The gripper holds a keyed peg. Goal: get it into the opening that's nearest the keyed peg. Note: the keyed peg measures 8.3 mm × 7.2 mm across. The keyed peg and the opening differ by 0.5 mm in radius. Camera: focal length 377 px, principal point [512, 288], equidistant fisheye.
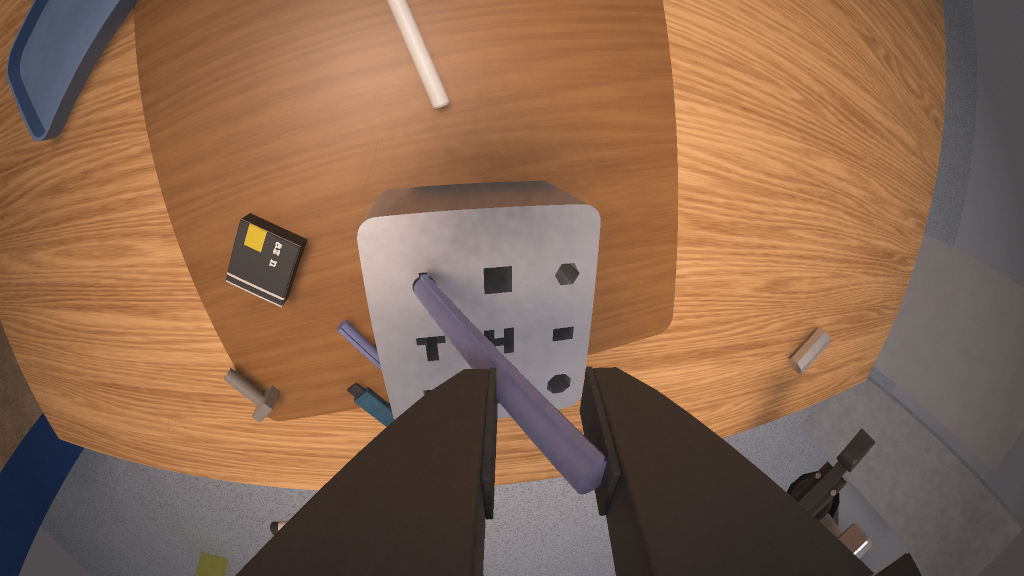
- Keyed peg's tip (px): [424, 288]
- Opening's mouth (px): [424, 287]
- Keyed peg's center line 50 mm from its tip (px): [498, 374]
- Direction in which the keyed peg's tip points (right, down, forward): [-0.50, -0.36, 0.79]
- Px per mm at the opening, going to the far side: 2.7
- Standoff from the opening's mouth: 6.8 mm
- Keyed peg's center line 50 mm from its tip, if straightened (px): [427, 392]
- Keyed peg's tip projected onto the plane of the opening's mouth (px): [424, 280]

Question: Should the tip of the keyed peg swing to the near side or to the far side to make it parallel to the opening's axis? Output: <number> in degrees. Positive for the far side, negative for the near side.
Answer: -2.5

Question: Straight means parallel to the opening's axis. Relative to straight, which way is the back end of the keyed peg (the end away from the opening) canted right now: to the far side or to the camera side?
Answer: Camera side

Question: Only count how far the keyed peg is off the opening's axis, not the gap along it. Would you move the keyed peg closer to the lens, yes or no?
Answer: No

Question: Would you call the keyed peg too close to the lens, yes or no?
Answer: Yes

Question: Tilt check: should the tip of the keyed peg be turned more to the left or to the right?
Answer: right

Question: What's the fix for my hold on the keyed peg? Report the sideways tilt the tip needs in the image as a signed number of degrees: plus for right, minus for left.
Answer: 17.3°
